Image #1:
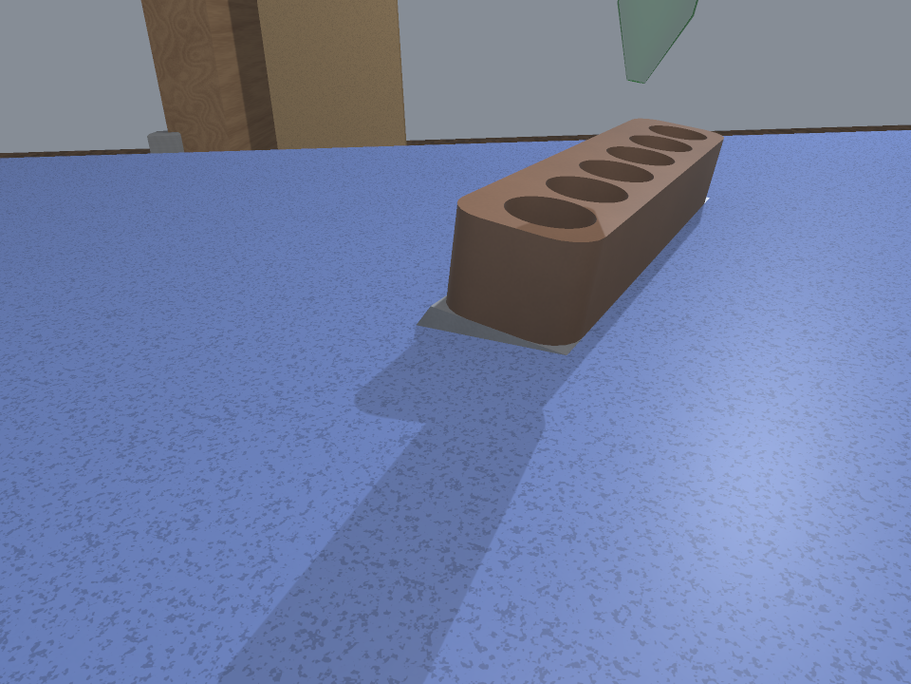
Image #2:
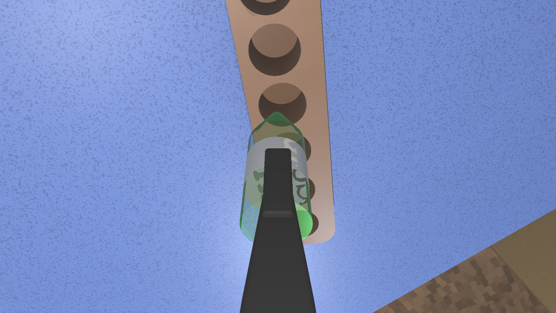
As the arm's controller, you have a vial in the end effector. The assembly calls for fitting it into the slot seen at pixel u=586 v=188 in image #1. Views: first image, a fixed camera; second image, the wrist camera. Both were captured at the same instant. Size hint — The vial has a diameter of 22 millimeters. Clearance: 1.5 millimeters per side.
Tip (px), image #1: (635, 81)
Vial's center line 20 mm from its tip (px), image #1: (655, 8)
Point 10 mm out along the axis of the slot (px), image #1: (593, 155)
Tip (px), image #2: (276, 117)
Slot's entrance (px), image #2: (274, 50)
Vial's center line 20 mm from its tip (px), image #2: (276, 144)
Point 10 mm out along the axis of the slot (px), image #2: (274, 57)
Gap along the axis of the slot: 29.2 mm
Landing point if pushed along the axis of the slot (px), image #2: (276, 89)
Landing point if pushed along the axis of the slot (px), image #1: (613, 177)
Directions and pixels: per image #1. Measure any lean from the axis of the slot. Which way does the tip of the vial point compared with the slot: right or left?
Left
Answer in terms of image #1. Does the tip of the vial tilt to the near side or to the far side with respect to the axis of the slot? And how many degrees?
Near side, 3°
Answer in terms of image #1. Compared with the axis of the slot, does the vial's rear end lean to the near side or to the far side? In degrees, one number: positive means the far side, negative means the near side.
3
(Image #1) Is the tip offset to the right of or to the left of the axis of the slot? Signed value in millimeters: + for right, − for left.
7.3
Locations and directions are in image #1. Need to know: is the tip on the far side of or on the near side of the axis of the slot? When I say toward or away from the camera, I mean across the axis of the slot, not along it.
Far side
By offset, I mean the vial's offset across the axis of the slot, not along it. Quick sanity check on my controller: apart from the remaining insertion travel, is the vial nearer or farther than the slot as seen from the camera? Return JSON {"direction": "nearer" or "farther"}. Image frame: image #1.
{"direction": "farther"}
